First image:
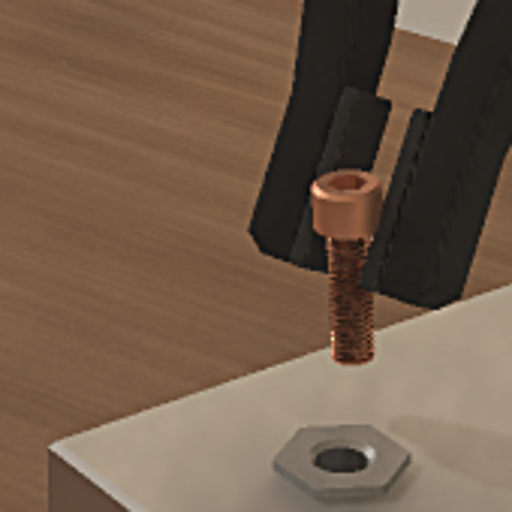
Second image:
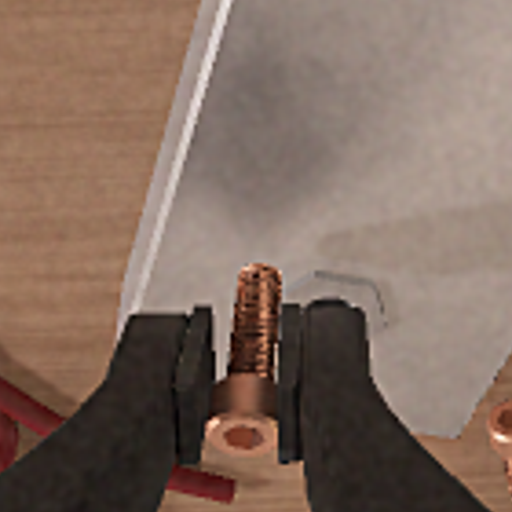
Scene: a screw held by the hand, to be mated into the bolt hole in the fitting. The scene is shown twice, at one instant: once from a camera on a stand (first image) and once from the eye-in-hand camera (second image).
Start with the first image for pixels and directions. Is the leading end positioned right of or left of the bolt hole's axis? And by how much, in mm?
right, 1 mm
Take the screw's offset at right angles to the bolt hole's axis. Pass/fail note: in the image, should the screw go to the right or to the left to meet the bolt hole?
To the left
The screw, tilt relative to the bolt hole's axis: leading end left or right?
right
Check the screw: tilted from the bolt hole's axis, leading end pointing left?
no
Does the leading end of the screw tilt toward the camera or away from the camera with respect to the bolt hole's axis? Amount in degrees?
toward, 1°
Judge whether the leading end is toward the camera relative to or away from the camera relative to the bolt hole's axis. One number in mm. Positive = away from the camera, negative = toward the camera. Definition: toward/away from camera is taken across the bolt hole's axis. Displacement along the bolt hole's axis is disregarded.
14
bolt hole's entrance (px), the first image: (342,455)
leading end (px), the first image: (353,356)
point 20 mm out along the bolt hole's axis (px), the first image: (347,287)
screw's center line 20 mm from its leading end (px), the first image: (347,190)
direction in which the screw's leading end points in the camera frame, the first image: [0.01, 0.95, 0.32]
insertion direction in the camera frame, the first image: [-0.04, 0.94, 0.34]
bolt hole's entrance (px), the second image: (328,317)
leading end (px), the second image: (260,276)
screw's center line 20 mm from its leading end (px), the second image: (244,429)
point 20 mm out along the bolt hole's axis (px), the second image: (331,459)
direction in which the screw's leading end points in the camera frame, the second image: [0.02, -0.72, 0.69]
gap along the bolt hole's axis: 4 mm
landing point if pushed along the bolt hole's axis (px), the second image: (261,249)
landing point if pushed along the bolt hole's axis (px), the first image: (352,389)
